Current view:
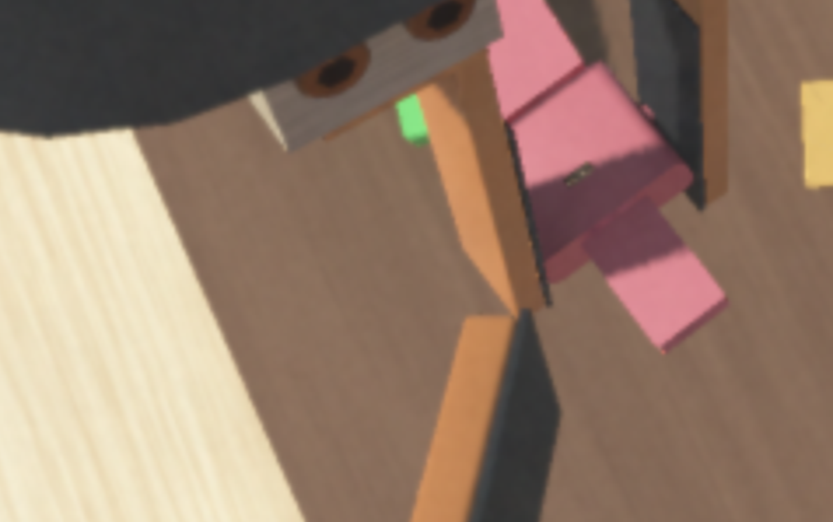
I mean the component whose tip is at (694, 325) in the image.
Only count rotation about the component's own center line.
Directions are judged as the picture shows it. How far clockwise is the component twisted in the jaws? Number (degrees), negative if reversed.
-15
